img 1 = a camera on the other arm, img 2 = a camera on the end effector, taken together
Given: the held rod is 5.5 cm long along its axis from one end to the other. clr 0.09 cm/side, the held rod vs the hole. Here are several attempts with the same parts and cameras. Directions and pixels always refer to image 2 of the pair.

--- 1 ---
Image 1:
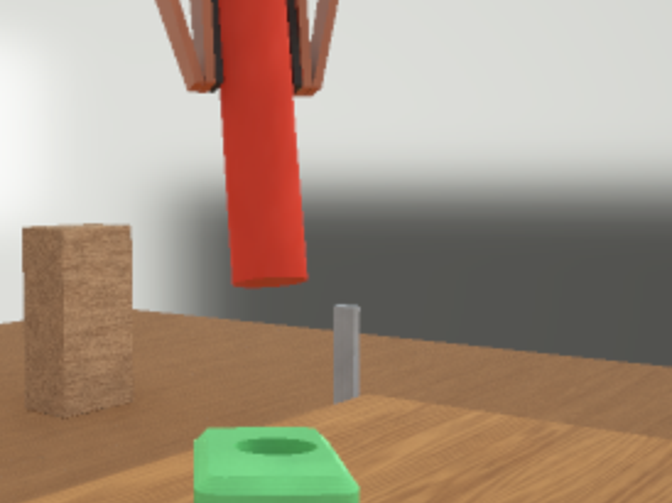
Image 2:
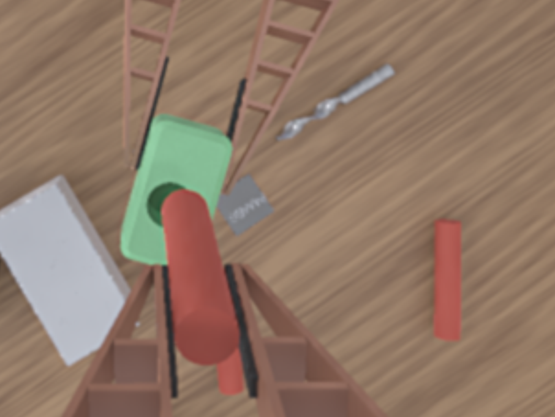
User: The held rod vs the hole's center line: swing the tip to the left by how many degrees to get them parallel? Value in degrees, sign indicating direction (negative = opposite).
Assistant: -0.6
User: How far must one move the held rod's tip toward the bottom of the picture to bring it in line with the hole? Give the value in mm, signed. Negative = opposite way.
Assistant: 4.8
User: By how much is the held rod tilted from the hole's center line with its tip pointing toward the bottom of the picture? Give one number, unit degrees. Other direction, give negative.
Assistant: -10.5
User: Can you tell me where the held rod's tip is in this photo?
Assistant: (185, 211)
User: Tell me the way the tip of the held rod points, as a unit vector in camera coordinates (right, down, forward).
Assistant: [0.00, -0.24, 0.97]

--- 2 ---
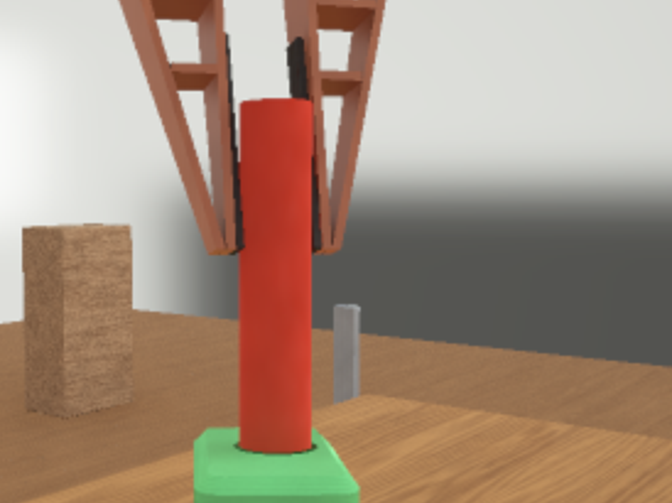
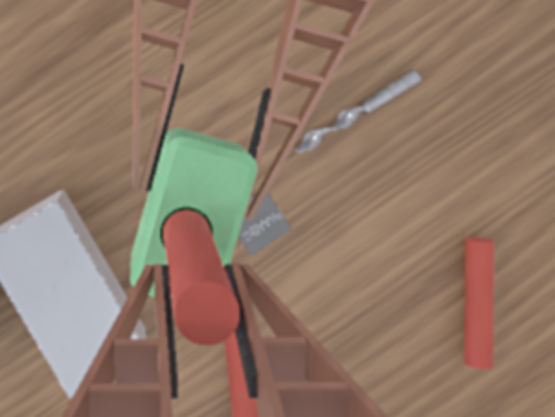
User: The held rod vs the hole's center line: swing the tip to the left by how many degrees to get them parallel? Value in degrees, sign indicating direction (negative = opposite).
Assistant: 0.0
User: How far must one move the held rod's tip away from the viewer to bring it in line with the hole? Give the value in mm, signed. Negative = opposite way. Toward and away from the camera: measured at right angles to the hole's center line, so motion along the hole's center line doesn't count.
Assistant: 0.0
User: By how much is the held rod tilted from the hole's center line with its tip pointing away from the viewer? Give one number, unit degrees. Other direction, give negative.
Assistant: 0.0
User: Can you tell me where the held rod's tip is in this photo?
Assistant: (186, 233)
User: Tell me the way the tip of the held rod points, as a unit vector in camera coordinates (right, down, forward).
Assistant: [0.01, -0.06, 1.00]

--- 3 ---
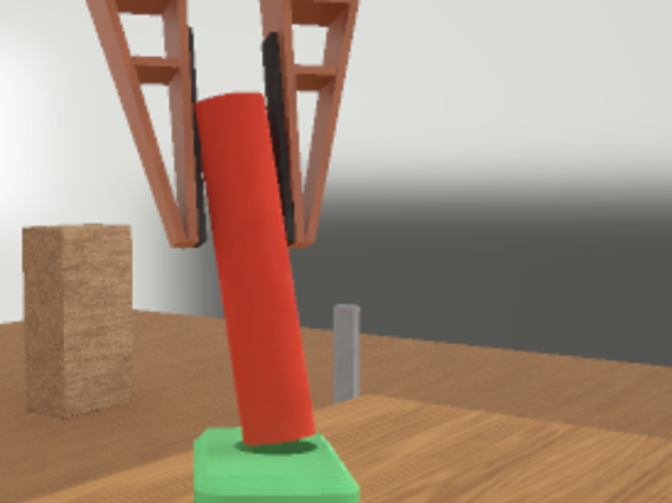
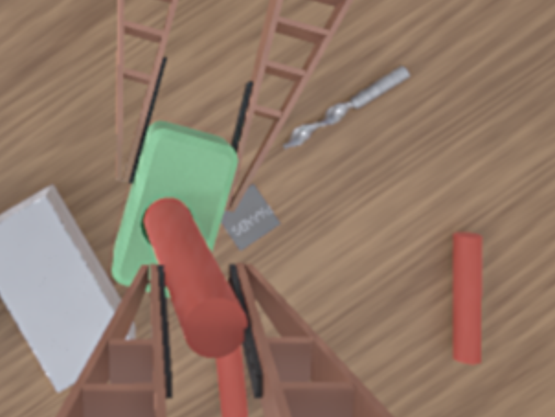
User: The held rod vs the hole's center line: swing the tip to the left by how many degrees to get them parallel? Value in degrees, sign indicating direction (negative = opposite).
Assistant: -6.8
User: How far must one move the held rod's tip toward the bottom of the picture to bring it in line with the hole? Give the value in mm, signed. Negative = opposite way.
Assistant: 1.8
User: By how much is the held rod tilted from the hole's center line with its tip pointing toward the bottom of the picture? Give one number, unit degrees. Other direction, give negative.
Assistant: -6.7
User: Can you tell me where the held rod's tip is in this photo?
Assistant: (167, 219)
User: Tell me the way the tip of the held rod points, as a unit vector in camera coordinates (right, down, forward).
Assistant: [-0.10, -0.18, 0.98]

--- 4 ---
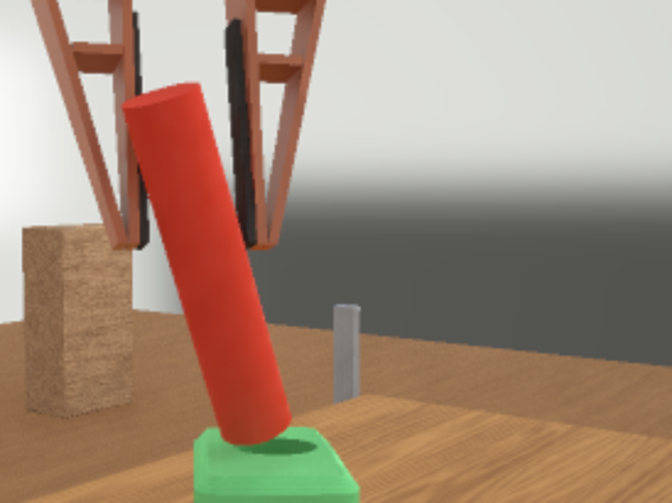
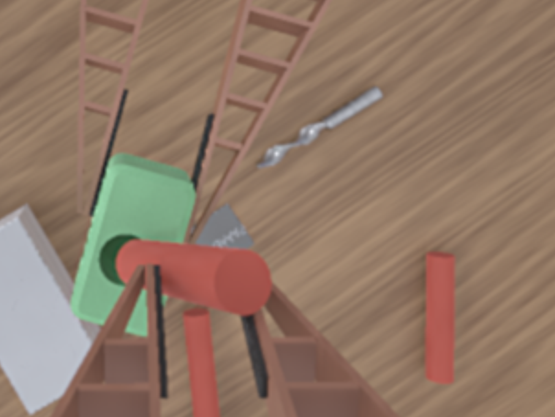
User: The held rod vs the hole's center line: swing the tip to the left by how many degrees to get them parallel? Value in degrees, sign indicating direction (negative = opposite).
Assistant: -19.7
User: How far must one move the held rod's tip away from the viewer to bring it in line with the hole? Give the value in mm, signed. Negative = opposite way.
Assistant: 0.3
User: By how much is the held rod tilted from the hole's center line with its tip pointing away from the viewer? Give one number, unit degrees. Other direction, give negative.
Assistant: 13.5
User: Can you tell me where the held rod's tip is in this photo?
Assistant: (138, 263)
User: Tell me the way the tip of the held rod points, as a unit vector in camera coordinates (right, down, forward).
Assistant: [-0.33, 0.16, 0.93]

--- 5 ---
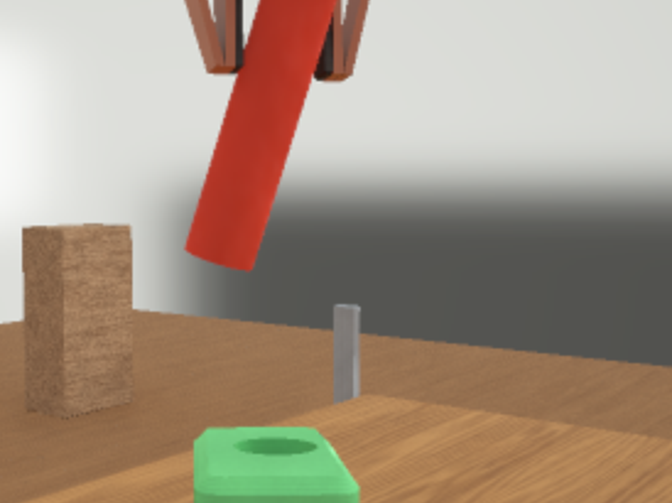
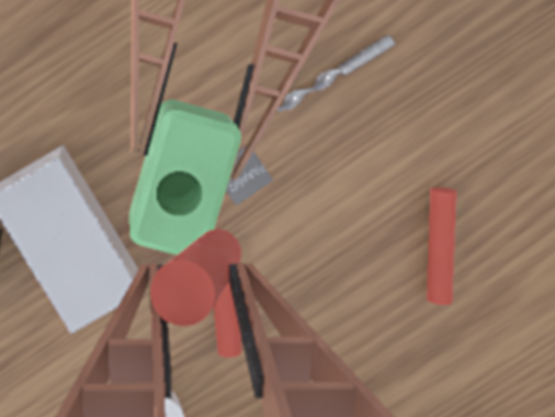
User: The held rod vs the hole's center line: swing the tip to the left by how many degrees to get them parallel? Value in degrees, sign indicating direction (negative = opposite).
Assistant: 9.5
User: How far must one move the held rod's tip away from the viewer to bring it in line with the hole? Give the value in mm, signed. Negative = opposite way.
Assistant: -8.3
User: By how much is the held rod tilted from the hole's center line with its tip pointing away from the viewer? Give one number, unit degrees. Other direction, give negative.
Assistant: 16.4
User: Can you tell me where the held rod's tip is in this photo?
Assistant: (218, 252)
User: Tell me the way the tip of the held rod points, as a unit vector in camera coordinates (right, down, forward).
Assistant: [0.23, 0.09, 0.97]
